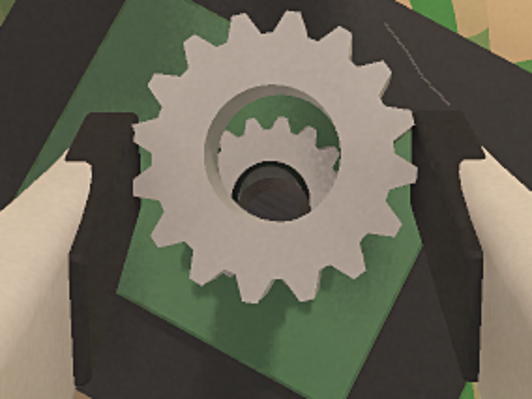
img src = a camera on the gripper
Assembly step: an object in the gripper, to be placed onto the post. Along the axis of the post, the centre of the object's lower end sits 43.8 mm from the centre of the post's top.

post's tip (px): (273, 218)
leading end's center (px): (280, 157)
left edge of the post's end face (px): (246, 218)
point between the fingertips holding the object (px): (275, 159)
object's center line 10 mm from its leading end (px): (273, 154)
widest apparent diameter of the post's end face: 56 px
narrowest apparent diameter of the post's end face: 54 px
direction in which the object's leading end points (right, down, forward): [0.07, 0.21, 0.98]
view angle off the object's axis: 5°
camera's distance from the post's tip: 18.5 cm
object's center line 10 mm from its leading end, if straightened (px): (281, 160)
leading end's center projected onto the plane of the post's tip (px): (274, 148)
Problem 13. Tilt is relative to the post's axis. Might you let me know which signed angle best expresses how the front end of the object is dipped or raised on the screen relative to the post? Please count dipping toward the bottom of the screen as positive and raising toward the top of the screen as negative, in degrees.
+4°
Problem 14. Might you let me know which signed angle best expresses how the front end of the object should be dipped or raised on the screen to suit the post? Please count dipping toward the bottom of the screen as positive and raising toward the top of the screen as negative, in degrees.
-4°
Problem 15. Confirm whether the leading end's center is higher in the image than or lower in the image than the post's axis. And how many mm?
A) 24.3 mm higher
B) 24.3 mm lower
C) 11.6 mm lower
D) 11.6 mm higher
D
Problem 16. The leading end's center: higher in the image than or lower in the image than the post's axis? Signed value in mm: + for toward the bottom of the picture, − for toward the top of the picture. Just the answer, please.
-11.6
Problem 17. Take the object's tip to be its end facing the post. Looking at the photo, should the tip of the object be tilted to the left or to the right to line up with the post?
To the left.
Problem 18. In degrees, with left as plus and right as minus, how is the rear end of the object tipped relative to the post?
+6°
